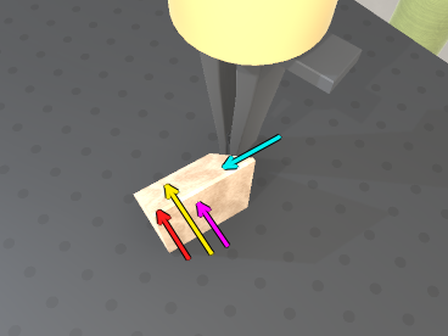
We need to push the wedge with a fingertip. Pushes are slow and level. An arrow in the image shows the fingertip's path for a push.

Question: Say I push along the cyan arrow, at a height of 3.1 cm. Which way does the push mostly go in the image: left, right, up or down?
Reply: left

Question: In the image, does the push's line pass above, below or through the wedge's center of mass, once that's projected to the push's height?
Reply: Through it

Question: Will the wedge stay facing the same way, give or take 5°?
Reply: Yes
